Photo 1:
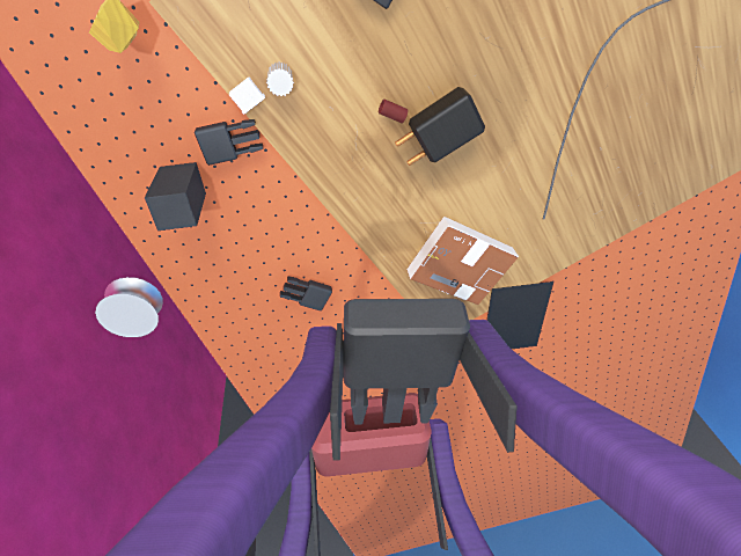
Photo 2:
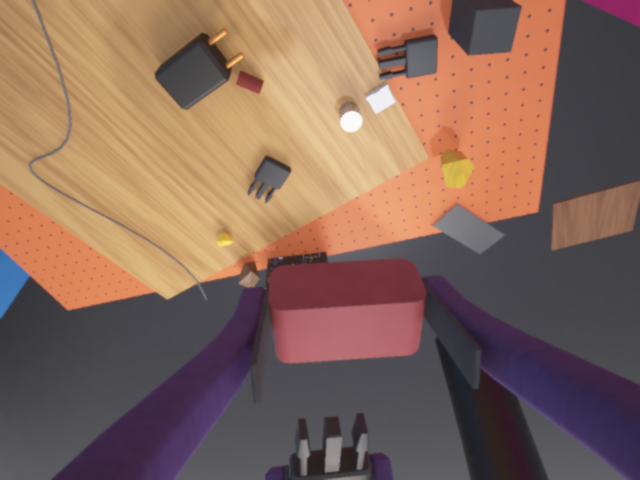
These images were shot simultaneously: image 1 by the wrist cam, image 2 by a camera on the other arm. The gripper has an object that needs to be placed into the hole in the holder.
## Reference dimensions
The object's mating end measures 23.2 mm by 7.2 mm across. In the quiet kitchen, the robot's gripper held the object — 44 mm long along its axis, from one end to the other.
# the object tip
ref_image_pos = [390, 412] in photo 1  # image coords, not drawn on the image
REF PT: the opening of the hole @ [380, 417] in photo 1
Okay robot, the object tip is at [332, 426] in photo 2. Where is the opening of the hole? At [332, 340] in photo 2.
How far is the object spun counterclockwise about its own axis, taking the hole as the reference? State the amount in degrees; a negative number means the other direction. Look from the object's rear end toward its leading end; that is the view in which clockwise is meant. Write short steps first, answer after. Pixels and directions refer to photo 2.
Across its leading end, its midline runs from [298, 429] to [365, 422]
Matched to the hole, that would run from [298, 427] to [366, 424]
So it's rolled about 4° clockwise
=> -4
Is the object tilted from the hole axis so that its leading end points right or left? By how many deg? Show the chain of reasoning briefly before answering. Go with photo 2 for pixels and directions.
Leading end at [332, 426]
30 mm back along its center line: [329, 476]
If it were straight, that would be at [333, 476]
The difference has a component of 4.6 px left
At about 2.86 px/mm, that's 4.6 / 2.86 = 1.6 mm
Its rear end leans asin(1.6 / 30) = 3° that way, so its leading end points right
=> 3 deg right
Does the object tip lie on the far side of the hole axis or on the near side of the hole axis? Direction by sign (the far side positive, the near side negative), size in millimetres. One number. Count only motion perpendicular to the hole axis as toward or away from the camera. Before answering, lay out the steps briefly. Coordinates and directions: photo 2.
Photo 2: leading end at [332, 426], hole at [332, 340]
Photo 1: leading end at [390, 412], hole at [380, 417]
Let g be the gap along the axis, d the offset away from photo 2's camera, and s the offset to the right in photo 2
s ≈ -0.4 mm
In photo 2 it looks 25.7 mm out along the axis: 0.68 g - 0.73 d = 25.7
In photo 1 it looks 1.5 mm out along the axis: 0.46 g + 0.87 d - 0.19 s = 1.5
Solving: g = 25.2 mm, d = -11.7 mm
=> -11.7
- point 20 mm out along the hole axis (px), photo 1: [381, 386]
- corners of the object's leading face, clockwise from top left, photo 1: [353, 401], [425, 400], [428, 423], [354, 424]
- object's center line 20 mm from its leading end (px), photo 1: [397, 373]
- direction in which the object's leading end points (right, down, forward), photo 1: [-0.04, 0.68, 0.73]
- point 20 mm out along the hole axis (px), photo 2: [333, 383]
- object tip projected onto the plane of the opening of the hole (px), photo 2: [331, 372]
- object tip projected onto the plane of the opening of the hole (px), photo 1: [388, 449]
